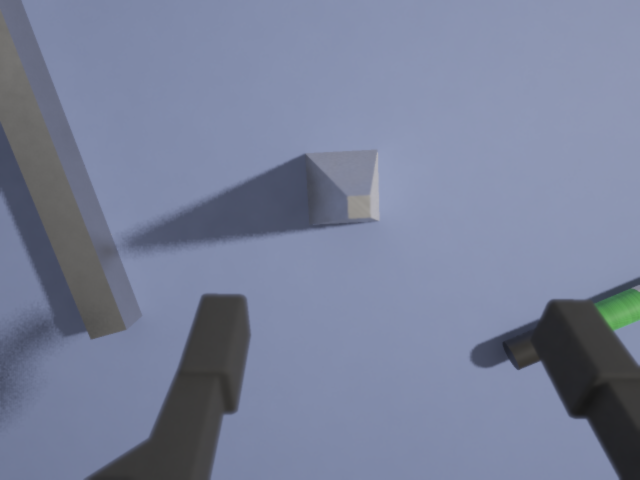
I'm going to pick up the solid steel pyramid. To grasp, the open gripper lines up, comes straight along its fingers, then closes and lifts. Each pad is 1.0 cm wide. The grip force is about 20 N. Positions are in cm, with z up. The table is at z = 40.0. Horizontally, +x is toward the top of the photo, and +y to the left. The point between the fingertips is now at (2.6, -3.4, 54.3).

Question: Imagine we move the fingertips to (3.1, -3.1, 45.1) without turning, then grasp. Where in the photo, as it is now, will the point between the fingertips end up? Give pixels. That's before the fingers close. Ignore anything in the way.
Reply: (346, 222)

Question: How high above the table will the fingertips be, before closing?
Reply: 5.1 cm

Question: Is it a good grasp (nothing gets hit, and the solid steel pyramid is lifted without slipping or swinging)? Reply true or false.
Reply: true

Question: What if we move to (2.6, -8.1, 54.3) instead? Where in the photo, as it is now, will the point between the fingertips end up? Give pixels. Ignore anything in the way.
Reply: (628, 317)

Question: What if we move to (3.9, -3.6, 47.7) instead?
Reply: (366, 212)

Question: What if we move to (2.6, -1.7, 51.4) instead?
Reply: (310, 278)

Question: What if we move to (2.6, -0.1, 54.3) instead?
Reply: (227, 318)

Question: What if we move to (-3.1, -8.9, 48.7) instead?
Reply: (515, 412)
